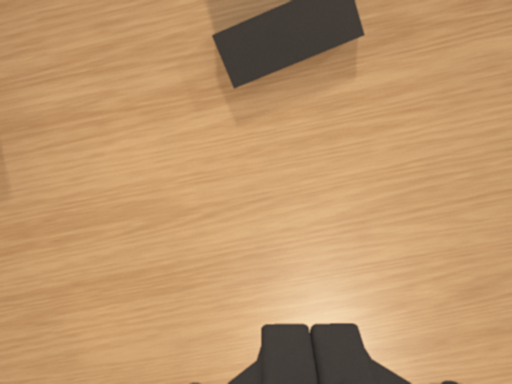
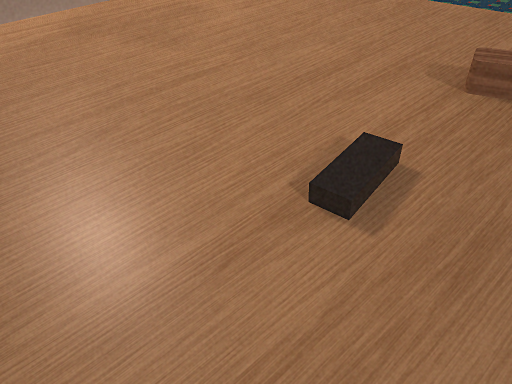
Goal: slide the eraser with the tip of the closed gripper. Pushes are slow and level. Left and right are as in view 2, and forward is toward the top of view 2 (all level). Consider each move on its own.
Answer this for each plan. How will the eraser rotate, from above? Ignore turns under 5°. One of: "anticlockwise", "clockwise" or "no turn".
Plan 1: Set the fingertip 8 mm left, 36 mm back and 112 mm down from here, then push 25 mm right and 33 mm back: anticlockwise
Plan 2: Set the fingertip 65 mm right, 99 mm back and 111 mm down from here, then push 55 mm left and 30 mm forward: clockwise
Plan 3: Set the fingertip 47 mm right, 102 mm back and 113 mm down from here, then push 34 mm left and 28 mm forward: clockwise
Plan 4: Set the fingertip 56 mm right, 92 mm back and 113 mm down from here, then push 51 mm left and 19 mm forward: clockwise
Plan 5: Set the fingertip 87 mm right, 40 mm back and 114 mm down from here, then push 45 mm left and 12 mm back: anticlockwise
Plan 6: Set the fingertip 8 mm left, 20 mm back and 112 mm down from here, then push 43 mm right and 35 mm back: clockwise
